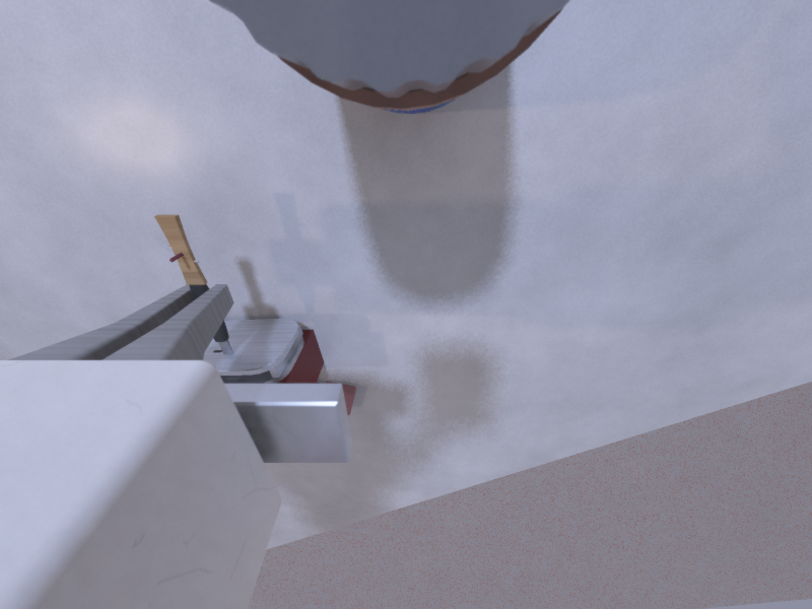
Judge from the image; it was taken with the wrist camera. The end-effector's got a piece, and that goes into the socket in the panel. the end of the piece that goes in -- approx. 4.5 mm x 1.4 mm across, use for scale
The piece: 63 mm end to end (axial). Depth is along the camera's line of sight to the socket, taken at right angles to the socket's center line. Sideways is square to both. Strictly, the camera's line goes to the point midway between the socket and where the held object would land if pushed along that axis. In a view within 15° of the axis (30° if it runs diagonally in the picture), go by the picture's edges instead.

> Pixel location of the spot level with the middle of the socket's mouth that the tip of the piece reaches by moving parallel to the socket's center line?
x=229, y=353
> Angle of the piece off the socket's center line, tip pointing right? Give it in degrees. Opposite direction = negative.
-4
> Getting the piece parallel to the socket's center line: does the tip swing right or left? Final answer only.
Right
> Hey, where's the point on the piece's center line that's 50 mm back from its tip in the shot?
x=182, y=250
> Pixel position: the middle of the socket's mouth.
x=217, y=351
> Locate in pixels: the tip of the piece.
x=228, y=353
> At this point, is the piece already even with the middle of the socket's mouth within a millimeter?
Yes
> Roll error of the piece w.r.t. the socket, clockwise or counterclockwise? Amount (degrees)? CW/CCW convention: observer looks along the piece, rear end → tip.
Unclear from this view: probably between 29° clockwise and 12° counterclockwise. A closer look or another angle would help.
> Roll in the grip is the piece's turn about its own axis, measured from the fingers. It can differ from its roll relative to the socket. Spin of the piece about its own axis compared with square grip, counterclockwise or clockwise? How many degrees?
Unclear from this view: probably between 28° clockwise and 13° counterclockwise. A closer look or another angle would help.
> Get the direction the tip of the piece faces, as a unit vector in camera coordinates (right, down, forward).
[0.00, 0.84, 0.54]
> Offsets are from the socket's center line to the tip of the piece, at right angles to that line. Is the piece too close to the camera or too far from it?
Too close
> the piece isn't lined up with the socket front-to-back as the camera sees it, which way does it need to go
back, away from the camera
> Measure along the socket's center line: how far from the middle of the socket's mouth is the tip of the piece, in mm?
0.3 mm
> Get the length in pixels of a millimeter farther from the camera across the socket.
1.1
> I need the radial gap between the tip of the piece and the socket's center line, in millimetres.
7.0 mm
